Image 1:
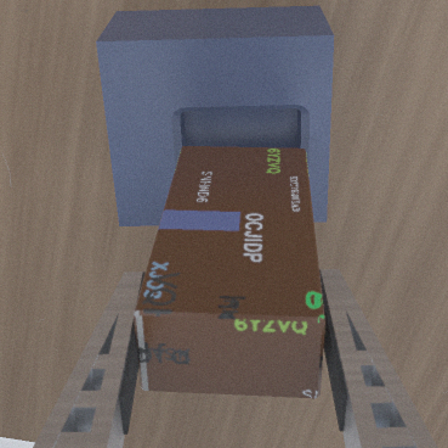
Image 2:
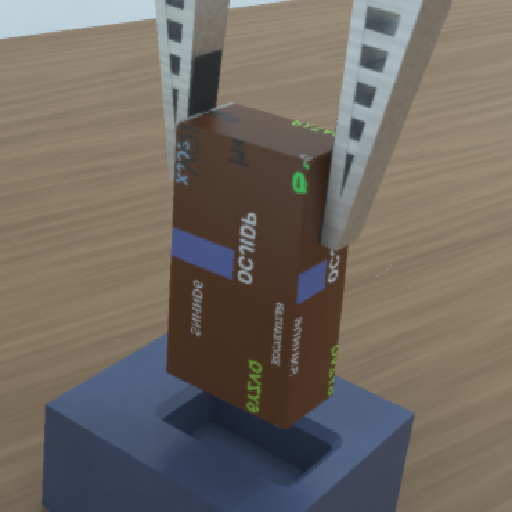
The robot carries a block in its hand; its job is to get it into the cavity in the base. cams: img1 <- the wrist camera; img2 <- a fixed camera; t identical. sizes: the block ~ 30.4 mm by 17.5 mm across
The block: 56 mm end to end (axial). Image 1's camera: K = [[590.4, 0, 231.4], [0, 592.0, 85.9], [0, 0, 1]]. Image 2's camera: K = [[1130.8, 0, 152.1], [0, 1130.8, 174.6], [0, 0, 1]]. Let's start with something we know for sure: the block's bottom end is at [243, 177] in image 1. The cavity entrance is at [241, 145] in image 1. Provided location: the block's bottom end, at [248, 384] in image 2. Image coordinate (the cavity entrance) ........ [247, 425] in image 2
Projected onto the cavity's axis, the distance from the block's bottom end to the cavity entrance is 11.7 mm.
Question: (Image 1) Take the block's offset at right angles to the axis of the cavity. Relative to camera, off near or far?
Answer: Far

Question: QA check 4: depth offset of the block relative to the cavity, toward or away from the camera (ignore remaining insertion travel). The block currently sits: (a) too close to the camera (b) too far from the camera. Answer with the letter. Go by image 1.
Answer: b

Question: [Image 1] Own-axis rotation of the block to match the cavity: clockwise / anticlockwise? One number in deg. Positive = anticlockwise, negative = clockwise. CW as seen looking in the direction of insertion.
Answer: 1
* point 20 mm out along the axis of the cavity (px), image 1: [242, 186]
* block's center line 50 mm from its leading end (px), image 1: [230, 331]
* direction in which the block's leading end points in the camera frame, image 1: [0.06, -0.39, 0.92]
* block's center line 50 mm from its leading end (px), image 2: [264, 157]
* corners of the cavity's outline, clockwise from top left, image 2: [160, 412], [214, 376], [336, 439], [285, 481]
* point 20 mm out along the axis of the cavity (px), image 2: [258, 345]
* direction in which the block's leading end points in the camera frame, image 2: [-0.03, 0.93, 0.37]
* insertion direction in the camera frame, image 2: [-0.07, 0.91, 0.41]
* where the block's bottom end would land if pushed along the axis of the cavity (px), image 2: [242, 431]
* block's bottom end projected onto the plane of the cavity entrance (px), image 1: [242, 153]
